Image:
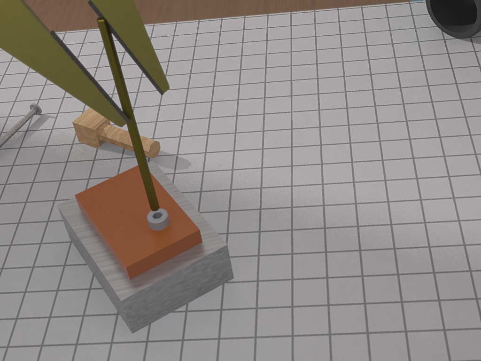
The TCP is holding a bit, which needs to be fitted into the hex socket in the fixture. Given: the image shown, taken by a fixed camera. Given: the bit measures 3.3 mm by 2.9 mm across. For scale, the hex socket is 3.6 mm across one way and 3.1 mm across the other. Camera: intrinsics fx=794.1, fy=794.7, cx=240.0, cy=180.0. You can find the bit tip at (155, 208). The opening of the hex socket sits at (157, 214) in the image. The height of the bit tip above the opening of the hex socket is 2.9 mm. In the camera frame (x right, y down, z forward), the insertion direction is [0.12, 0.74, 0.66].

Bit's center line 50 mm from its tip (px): (121, 89)
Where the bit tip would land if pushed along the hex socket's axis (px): (157, 214)
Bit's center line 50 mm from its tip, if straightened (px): (123, 91)
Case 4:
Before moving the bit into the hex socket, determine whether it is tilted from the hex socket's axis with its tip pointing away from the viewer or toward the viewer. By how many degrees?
Toward, 1°
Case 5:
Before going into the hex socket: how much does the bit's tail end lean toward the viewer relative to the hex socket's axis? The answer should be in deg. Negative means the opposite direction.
-1
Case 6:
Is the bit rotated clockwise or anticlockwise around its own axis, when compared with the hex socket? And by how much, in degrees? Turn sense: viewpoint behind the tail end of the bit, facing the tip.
Unclear from this view: somewhere between 23° clockwise and 15° anticlockwise. I'd look again from closer, or from another side.
